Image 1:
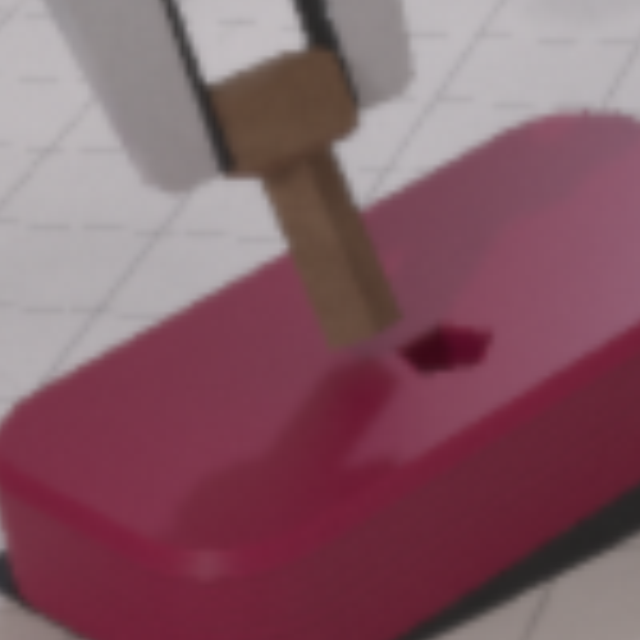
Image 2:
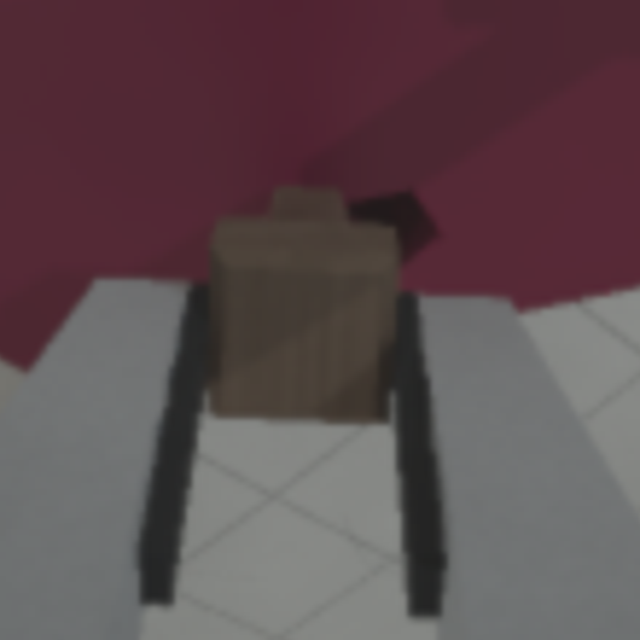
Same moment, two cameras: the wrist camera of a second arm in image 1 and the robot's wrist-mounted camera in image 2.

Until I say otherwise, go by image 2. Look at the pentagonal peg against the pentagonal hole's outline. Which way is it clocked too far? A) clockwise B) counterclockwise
A
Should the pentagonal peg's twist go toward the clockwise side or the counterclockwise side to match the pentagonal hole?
counterclockwise
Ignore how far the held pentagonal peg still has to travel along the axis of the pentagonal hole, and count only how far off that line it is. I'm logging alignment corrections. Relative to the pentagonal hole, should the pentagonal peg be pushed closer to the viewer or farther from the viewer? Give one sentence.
It should be pushed farther from the viewer.
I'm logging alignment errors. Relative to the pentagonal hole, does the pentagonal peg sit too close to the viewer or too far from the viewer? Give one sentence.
It sits too close to the viewer.
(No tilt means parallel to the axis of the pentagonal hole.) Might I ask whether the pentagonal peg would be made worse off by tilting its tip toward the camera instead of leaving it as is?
No
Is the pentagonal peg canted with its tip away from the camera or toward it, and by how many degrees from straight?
Tip away from the camera, 23°
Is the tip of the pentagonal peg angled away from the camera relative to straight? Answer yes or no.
yes
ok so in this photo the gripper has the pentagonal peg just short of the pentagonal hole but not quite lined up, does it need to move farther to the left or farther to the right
farther to the right
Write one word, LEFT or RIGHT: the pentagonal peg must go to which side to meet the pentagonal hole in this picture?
RIGHT
